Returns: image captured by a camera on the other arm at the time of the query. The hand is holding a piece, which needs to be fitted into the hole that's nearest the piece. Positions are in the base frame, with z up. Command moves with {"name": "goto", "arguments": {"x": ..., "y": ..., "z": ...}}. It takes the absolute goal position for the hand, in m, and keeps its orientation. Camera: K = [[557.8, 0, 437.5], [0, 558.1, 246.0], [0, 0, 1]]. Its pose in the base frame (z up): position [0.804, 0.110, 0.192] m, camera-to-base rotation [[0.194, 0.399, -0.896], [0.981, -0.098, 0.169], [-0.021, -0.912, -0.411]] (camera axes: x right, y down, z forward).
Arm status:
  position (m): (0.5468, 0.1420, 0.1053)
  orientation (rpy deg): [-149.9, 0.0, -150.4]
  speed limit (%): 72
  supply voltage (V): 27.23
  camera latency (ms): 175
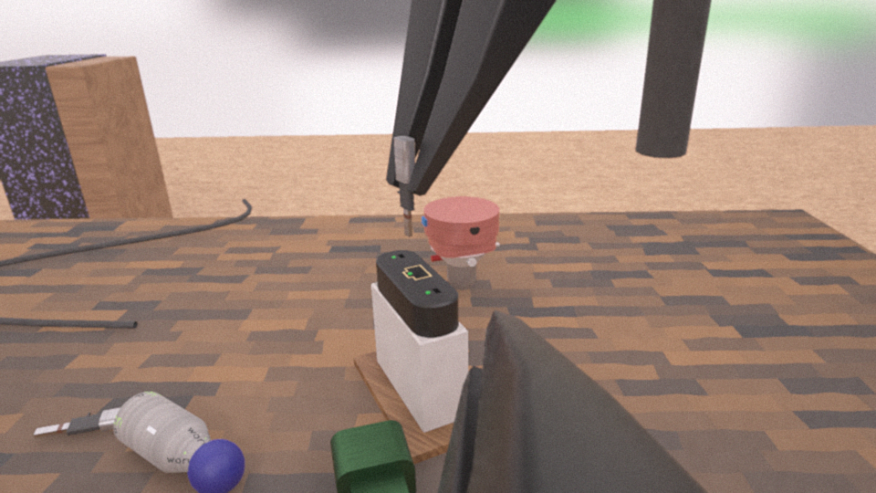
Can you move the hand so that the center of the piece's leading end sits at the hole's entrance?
{"name": "goto", "arguments": {"x": 0.5495, "y": 0.1375, "z": 0.0956}}
